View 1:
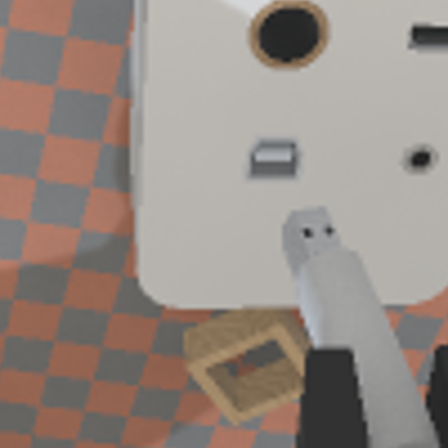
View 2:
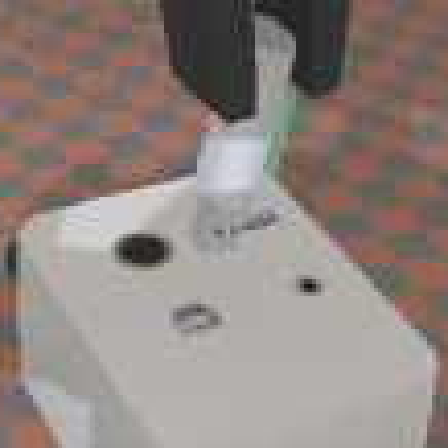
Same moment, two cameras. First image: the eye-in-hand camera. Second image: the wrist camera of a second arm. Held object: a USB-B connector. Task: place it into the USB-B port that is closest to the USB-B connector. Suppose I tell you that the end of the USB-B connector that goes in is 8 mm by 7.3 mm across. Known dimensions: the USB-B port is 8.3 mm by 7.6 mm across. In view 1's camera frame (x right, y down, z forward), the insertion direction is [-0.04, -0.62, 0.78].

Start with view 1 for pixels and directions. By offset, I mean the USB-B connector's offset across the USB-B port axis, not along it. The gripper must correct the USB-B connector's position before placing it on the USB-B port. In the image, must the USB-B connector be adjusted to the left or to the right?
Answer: To the left

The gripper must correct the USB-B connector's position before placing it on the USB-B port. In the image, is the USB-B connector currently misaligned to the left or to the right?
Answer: To the right

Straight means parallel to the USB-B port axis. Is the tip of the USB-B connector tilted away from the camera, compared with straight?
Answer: No

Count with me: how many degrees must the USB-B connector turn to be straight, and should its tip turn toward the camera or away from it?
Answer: 7 degrees, away from the camera.

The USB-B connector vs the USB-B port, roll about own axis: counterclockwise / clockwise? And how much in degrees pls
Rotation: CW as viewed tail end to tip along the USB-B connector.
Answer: Unclear from this view: probably between 6° clockwise and 23° counterclockwise. I'd look again from closer, or from another side.
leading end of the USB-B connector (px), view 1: (306,224)
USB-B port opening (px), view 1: (274,158)
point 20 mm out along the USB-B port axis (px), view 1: (292,230)
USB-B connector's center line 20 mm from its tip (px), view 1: (343,314)
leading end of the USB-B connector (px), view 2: (211,242)
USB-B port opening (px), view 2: (195,318)
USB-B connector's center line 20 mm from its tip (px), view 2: (232,160)
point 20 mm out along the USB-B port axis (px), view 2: (199,238)
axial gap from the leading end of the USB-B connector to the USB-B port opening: 18 mm
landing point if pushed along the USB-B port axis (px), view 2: (206,315)
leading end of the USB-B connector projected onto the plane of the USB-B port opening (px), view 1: (289,159)
